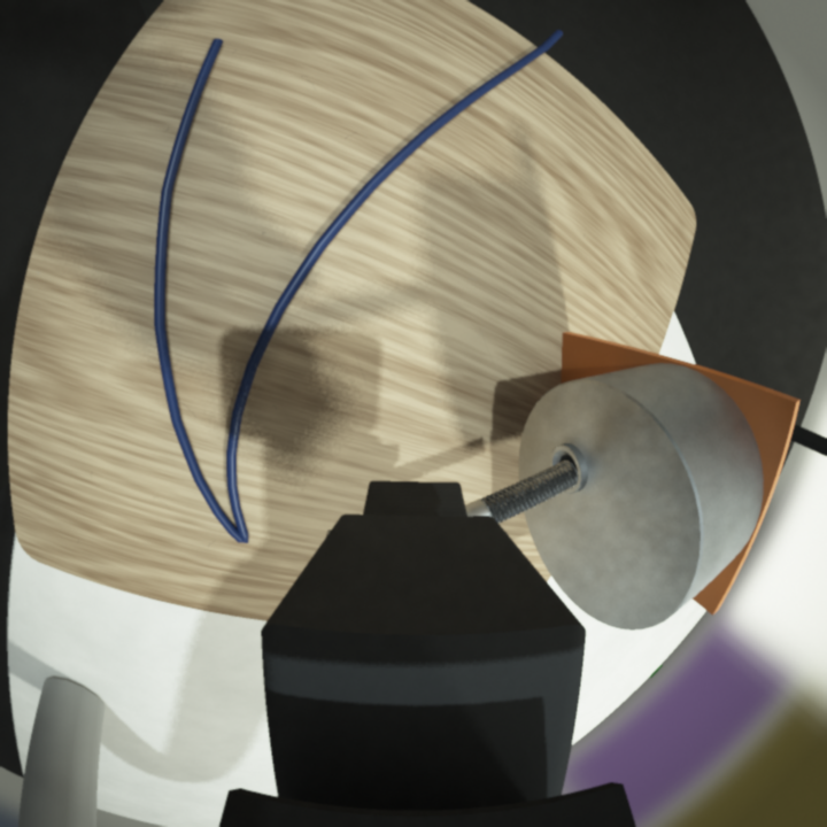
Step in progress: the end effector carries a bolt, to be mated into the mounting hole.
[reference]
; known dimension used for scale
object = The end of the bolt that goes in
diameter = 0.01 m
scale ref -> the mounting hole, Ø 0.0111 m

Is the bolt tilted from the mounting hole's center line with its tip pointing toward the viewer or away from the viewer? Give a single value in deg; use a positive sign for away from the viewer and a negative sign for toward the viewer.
-2
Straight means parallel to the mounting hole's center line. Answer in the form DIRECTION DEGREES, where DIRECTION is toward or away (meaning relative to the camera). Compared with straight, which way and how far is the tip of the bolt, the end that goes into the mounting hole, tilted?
toward 2
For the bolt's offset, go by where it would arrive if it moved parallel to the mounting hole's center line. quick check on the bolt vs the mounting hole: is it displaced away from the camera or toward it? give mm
toward the camera, 9.7 mm
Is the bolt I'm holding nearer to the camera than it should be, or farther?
It's nearer than it should be.
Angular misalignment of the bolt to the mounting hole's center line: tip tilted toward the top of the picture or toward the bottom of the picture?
up
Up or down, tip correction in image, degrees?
Down 5°
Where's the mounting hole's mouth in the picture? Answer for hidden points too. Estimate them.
(564, 469)
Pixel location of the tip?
(569, 473)
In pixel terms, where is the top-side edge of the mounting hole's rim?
(559, 456)
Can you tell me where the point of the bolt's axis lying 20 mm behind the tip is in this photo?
(523, 495)
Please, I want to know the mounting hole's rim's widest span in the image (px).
29
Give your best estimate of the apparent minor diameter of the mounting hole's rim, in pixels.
17
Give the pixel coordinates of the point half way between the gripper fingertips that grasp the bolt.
(413, 541)
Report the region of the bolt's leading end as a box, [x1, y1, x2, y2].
[560, 460, 578, 486]
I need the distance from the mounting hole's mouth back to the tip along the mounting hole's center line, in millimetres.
5.8
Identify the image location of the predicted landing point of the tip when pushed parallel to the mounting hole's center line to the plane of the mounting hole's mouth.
(581, 468)
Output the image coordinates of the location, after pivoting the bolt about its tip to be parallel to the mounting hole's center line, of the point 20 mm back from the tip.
(522, 490)
